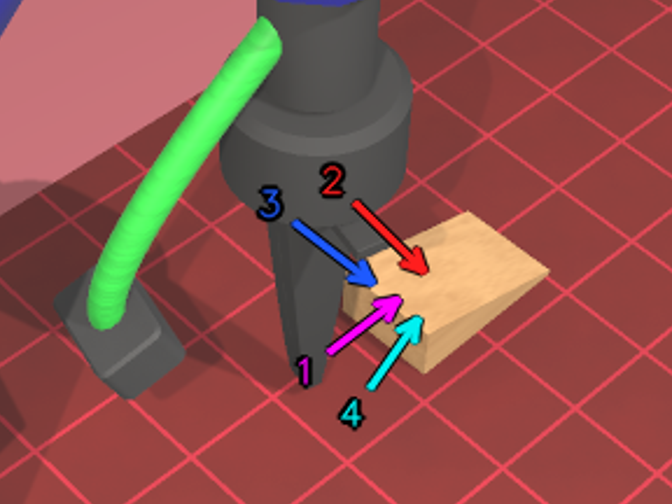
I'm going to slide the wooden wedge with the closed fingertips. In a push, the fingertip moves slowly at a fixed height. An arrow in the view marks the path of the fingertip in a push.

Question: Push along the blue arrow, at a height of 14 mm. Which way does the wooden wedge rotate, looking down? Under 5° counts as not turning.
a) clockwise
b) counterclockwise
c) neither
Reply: b
